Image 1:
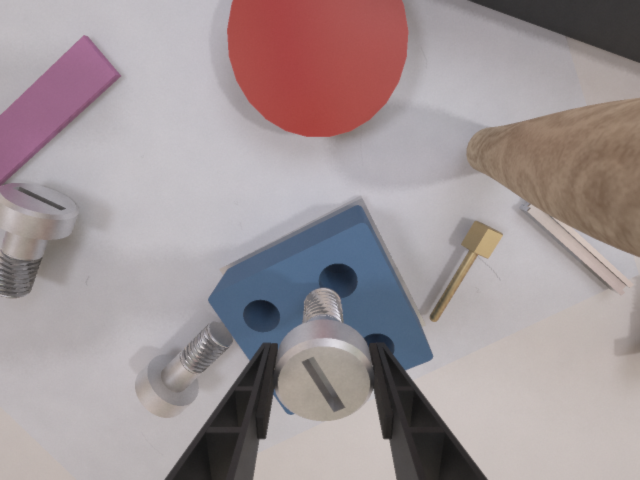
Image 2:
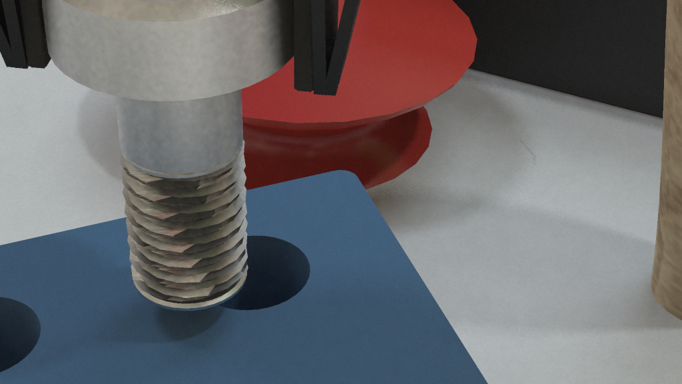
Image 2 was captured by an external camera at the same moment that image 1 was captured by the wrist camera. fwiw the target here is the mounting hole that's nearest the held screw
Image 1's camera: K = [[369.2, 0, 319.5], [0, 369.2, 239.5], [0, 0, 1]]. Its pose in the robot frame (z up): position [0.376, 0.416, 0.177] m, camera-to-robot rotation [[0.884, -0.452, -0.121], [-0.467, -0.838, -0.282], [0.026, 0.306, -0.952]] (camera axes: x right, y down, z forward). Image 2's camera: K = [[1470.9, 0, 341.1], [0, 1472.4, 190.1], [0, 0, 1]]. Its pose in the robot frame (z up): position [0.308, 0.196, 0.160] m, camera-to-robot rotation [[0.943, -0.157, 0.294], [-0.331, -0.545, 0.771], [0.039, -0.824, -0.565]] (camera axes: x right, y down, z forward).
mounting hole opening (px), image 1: (338, 281)
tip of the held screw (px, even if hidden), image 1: (322, 303)
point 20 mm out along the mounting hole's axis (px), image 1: (338, 304)
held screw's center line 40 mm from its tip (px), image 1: (323, 365)
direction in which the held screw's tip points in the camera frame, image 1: [0.00, -0.33, 0.94]
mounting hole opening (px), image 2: (251, 271)
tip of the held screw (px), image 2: (190, 276)
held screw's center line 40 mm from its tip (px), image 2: (173, 14)
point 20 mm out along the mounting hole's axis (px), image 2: (241, 154)
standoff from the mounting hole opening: 5.1 mm
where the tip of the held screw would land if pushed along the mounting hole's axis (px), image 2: (193, 305)
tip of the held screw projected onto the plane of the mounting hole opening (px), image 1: (323, 298)

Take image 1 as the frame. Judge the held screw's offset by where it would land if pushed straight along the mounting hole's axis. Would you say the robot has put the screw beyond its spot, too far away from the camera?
Yes

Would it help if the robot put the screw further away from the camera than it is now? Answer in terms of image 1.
No

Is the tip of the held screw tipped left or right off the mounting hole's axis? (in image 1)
left

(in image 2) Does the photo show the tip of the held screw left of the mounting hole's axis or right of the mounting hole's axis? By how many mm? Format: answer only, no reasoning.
left, 8.4 mm

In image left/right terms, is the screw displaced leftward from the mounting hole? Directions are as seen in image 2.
Yes
